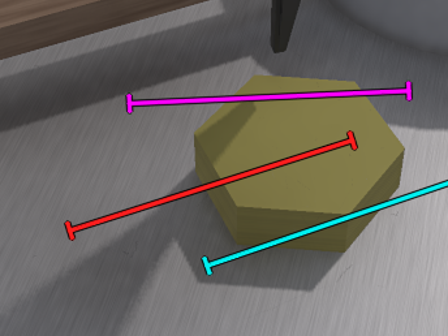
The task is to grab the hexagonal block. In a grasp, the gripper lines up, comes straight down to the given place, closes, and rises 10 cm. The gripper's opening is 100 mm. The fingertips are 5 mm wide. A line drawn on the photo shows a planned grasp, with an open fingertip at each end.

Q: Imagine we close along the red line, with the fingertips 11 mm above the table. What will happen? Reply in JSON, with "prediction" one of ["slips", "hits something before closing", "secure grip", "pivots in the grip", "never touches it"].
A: {"prediction": "hits something before closing"}
